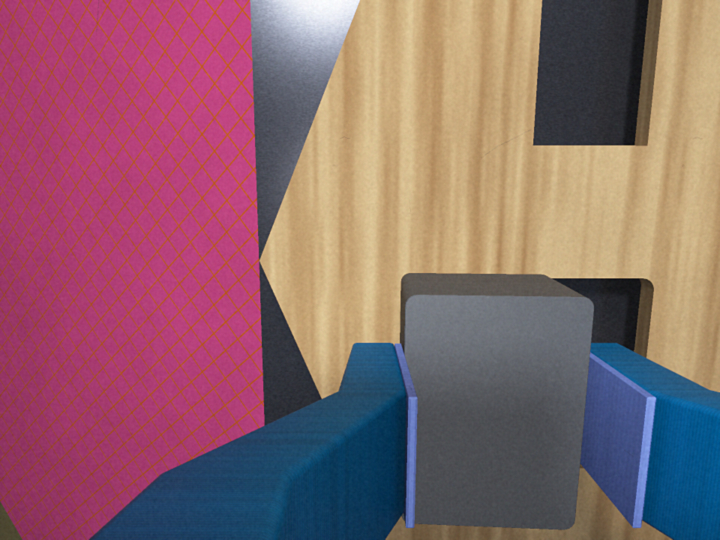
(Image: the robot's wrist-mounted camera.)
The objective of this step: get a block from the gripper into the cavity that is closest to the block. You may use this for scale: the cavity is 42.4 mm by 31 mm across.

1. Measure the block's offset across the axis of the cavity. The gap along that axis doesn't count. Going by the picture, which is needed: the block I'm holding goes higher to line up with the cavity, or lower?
lower

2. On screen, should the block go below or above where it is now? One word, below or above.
below

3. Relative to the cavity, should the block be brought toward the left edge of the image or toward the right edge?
It should be brought toward the right edge.

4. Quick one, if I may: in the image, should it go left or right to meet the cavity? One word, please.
right

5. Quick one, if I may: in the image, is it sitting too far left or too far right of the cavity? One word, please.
left

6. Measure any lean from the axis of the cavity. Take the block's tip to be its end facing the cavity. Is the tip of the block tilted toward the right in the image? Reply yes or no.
yes

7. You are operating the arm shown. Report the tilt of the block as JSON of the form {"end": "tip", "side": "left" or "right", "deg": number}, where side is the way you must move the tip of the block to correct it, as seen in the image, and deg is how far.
{"end": "tip", "side": "left", "deg": 3}

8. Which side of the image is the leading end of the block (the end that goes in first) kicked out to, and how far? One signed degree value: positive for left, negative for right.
-3°
